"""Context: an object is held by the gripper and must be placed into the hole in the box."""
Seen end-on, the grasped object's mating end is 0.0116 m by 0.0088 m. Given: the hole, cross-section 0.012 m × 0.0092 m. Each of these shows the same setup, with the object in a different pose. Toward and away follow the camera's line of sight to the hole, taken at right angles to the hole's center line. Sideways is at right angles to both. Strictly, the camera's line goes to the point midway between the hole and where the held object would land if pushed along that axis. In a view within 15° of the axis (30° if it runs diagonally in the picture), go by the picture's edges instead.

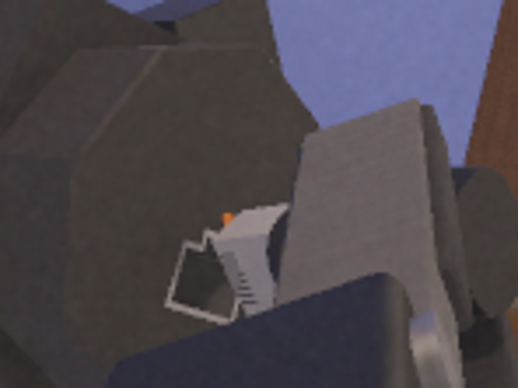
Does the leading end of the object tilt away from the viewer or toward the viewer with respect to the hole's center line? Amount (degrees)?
away, 6°
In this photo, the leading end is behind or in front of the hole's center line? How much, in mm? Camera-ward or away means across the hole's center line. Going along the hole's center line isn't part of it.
in front, 2.1 mm
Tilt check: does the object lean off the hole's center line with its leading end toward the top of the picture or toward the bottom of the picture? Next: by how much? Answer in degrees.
down, 8°

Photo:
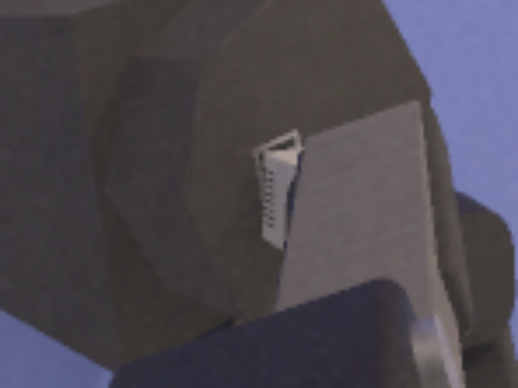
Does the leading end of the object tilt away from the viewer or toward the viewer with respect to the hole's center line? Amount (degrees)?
away, 9°
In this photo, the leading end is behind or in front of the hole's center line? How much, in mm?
in front, 1.5 mm
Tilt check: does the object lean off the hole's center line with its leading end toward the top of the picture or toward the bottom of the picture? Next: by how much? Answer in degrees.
up, 6°

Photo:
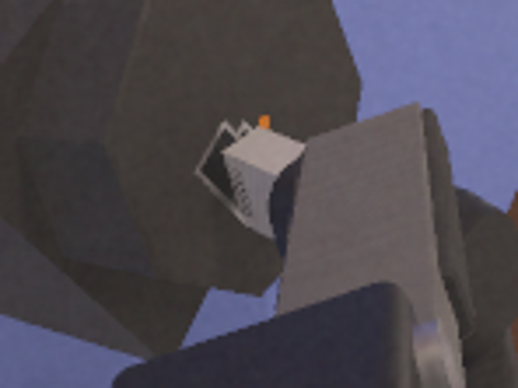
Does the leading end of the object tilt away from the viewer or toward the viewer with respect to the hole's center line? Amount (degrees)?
away, 5°
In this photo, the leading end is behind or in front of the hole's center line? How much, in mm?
0.0 mm
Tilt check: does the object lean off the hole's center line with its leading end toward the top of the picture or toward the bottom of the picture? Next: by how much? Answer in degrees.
up, 10°

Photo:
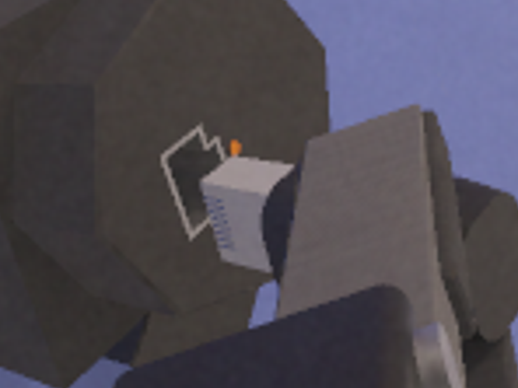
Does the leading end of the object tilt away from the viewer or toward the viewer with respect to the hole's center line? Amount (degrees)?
toward, 2°
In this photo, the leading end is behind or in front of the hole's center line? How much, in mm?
in front, 3.2 mm
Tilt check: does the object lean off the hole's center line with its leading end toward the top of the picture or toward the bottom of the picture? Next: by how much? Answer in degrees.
up, 3°

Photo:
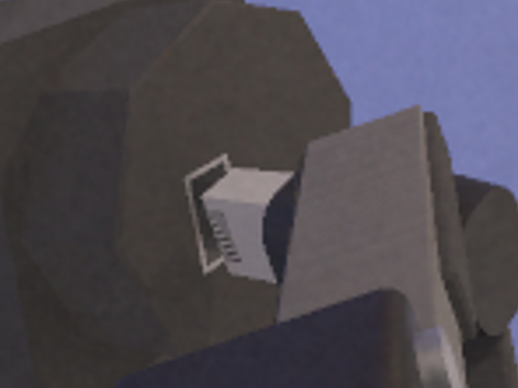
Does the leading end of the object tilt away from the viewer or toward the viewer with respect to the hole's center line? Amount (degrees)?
away, 2°
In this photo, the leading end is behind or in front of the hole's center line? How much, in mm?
in front, 1.6 mm
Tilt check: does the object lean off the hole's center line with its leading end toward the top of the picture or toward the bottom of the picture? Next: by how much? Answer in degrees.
up, 2°

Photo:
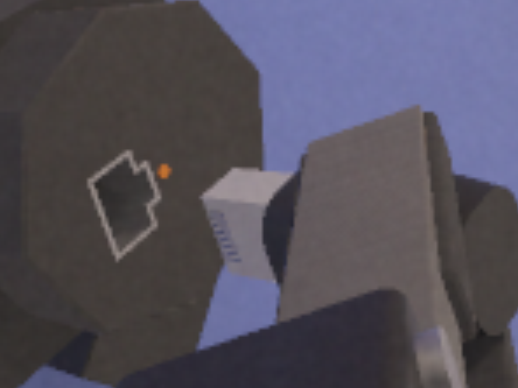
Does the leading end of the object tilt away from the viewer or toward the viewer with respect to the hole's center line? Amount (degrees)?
0°
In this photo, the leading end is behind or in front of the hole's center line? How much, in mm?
0.0 mm
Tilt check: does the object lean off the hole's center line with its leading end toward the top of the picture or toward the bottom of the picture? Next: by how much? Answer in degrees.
0°

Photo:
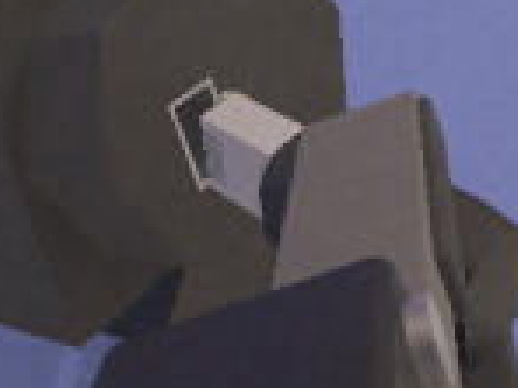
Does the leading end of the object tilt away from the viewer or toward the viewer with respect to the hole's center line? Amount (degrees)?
toward, 10°
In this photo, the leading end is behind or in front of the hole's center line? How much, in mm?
in front, 4.2 mm
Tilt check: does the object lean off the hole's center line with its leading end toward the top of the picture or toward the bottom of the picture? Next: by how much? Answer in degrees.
up, 19°

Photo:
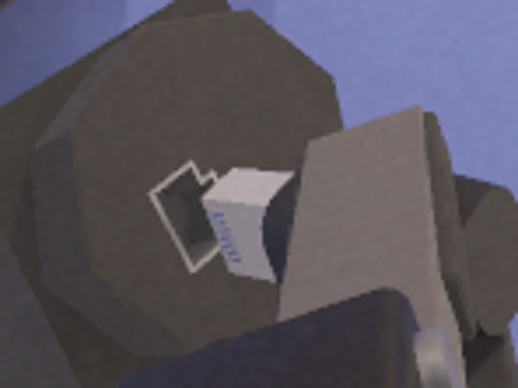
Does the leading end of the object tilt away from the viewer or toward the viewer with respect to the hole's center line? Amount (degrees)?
toward, 14°
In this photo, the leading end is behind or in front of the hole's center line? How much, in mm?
in front, 1.3 mm
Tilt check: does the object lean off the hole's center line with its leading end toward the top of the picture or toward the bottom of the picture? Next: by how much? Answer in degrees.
up, 14°
